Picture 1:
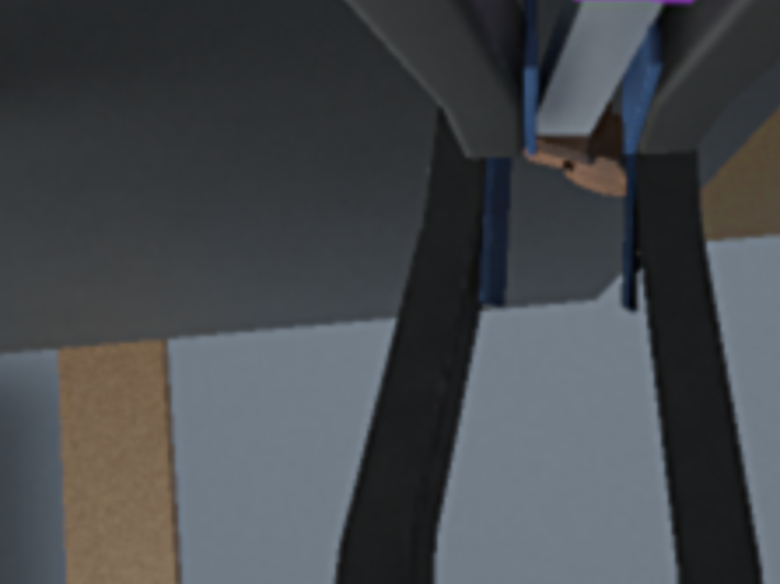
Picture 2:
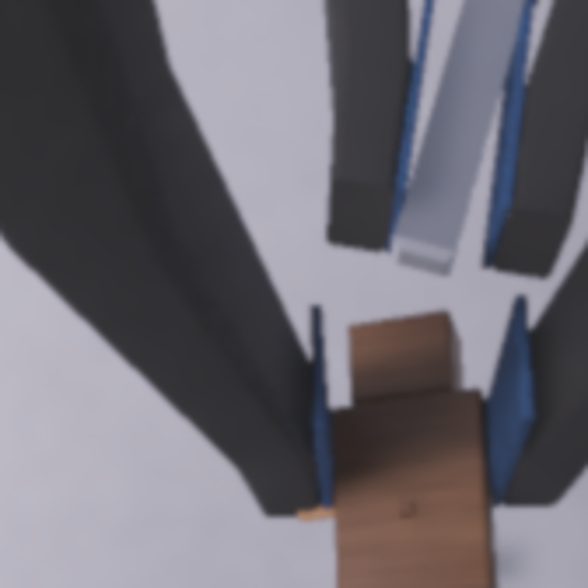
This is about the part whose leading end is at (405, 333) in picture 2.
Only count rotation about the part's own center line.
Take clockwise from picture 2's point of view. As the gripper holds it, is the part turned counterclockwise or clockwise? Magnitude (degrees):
14° counterclockwise
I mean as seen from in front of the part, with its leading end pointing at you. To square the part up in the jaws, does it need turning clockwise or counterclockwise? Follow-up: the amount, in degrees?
14° counterclockwise
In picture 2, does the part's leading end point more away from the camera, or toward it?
Away
